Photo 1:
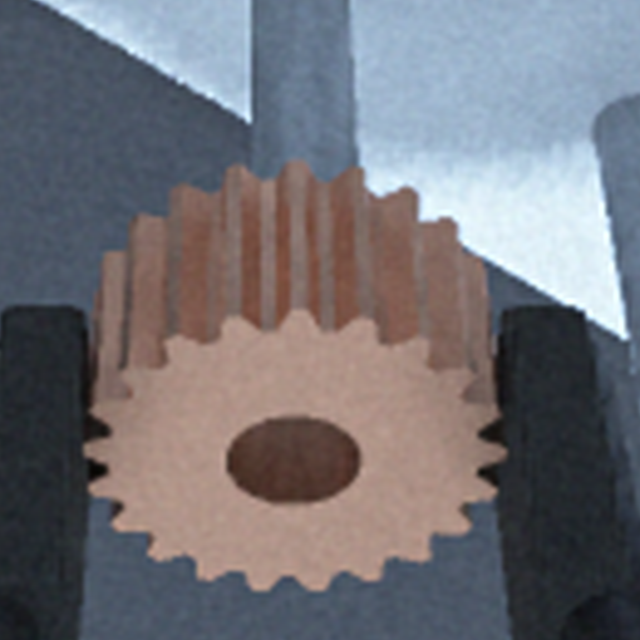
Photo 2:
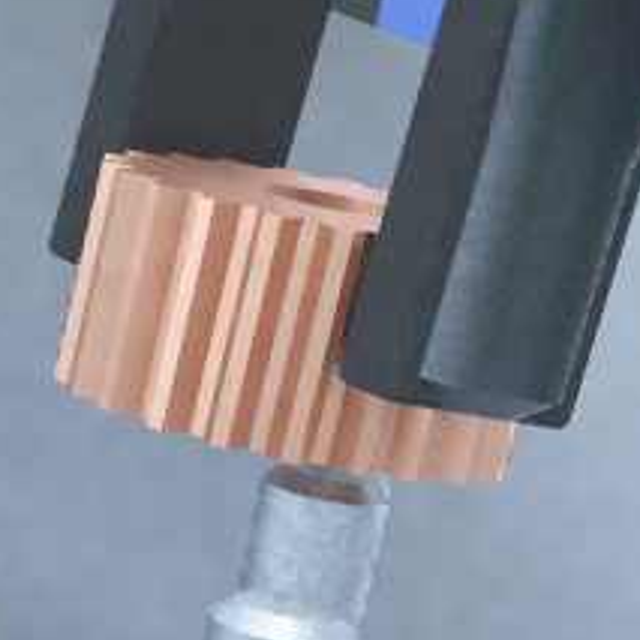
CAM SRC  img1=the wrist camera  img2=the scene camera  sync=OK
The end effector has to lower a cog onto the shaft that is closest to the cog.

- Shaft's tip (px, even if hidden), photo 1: [307, 246]
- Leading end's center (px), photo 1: [290, 310]
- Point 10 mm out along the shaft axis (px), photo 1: [310, 335]
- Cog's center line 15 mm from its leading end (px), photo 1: [293, 447]
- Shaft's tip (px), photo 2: [328, 471]
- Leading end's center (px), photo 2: [276, 421]
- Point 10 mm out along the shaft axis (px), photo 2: [358, 339]
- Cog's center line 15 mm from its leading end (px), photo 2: [325, 221]
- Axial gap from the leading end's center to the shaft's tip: 3.1 mm
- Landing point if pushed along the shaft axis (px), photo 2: [267, 462]
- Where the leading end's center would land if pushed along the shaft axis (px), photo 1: [290, 283]
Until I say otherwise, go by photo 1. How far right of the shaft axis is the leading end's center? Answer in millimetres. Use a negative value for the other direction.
-1.5
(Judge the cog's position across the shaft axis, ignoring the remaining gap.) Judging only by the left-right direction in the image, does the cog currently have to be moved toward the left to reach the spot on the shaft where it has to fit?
No
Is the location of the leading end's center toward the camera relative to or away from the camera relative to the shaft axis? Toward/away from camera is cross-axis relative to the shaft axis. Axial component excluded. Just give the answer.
Away
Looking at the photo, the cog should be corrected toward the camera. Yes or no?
Yes
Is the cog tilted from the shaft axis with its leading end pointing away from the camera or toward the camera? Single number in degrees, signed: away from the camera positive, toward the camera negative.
1
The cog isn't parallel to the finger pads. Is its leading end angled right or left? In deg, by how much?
0°
